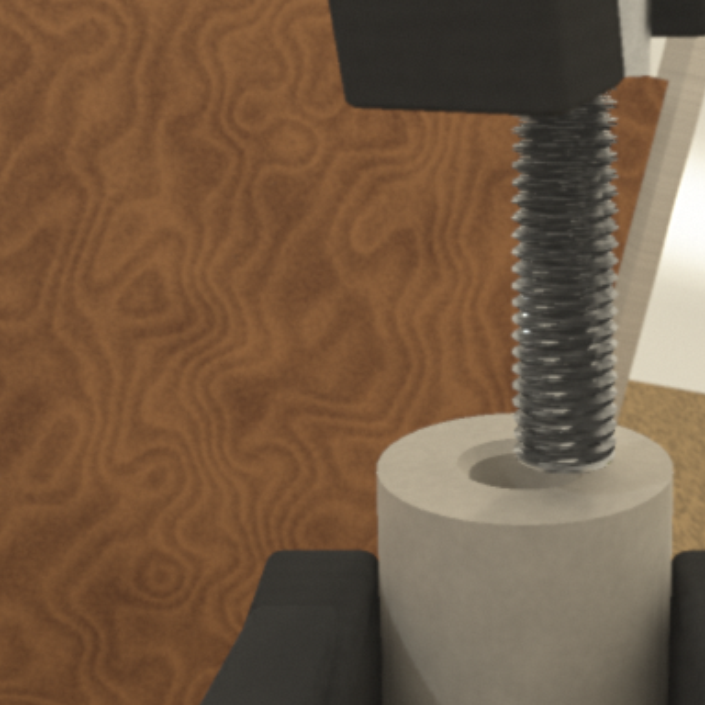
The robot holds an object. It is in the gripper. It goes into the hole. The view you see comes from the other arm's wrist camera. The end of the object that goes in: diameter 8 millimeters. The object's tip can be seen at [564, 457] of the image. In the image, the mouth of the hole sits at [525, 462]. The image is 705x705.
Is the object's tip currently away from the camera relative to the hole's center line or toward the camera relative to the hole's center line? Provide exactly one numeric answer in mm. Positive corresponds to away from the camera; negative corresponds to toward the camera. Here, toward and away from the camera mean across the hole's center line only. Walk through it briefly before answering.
Leading end at [564, 457], hole at [525, 462]
Gap along the axis ≈ 2.1 mm
Pushed straight in, it lands at [564, 483]
Its miss has a component of 20.4 px toward the camera
Scale that way ≈ 4.89 px/mm
Offset = 20.4 / 4.89 = 4.2 mm
Answer: -4.2

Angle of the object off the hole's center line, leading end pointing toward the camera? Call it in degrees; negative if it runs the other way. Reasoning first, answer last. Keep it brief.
Leading end at [564, 457]
20 mm back along its center line: [564, 197]
If it were straight, that would be at [566, 198]
The difference has a component of 0.7 px away from the camera
At about 2.17 px/mm, that's 0.7 / 2.17 = 0.3 mm
Its back end leans asin(0.3 / 20) = 1° that way, so its leading end points toward the camera
Answer: 1

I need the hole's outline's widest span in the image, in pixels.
113 px

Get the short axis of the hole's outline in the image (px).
42 px

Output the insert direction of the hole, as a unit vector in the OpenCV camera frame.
[0.00, 0.98, 0.17]
